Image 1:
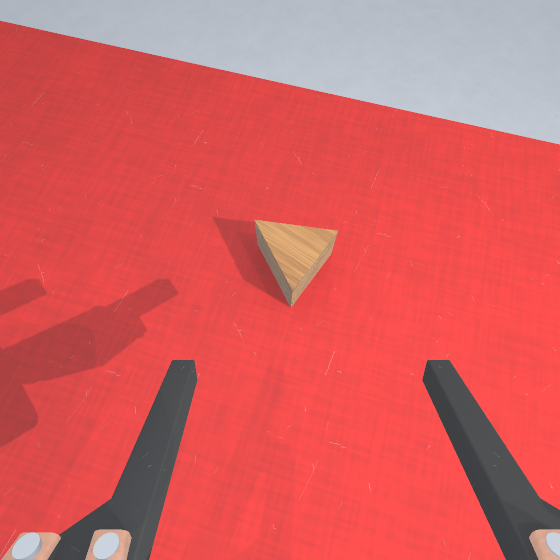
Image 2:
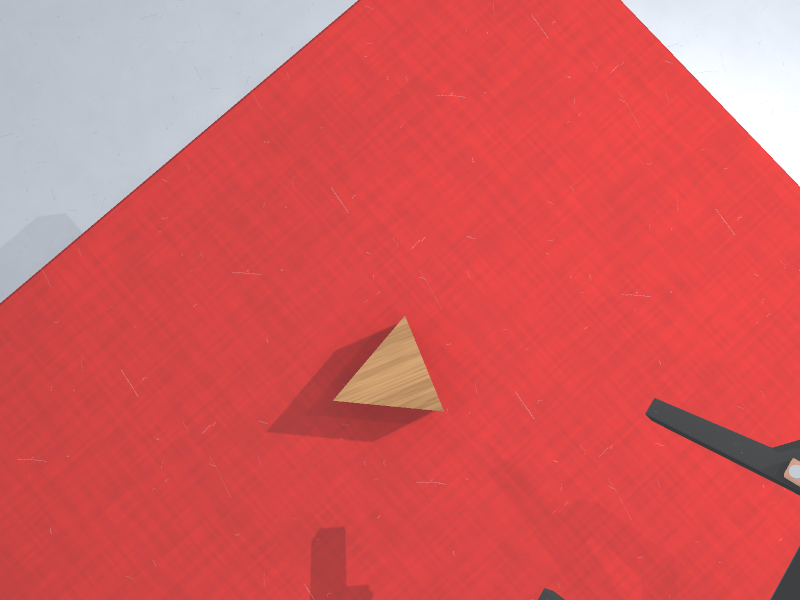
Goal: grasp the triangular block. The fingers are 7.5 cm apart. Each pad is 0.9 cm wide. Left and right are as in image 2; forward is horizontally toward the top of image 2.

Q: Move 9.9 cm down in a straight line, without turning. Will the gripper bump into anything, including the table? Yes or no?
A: No
